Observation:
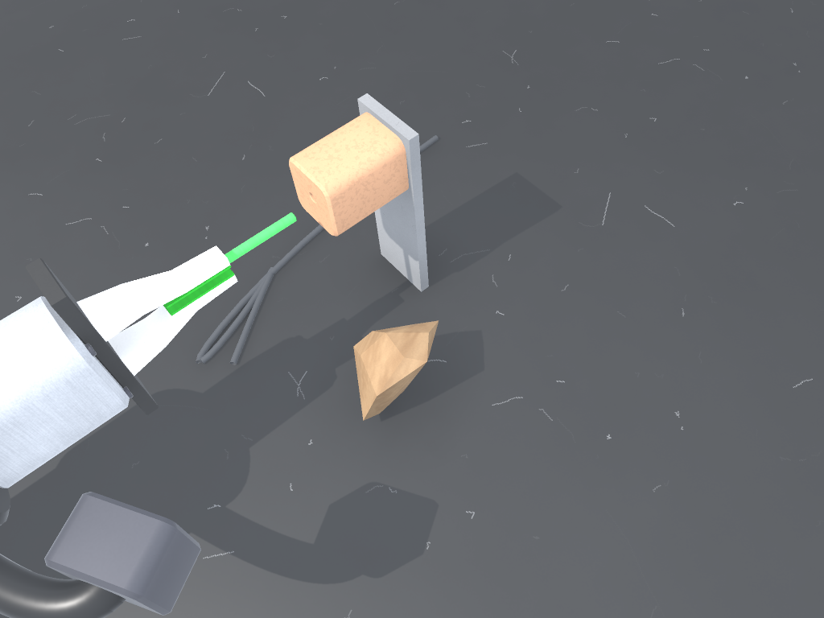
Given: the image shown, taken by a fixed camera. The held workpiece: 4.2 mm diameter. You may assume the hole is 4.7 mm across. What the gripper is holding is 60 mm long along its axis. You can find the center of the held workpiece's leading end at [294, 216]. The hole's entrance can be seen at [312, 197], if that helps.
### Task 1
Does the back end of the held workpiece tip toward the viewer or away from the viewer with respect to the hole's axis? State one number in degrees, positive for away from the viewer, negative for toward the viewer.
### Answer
0.0
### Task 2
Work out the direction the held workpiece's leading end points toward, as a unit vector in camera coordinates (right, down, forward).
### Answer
[0.76, -0.56, 0.32]
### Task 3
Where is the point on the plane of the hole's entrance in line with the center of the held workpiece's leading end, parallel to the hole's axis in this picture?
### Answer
[314, 203]
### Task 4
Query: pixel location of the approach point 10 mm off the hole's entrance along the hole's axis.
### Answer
[293, 209]
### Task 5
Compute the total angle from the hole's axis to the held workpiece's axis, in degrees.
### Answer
0.0°
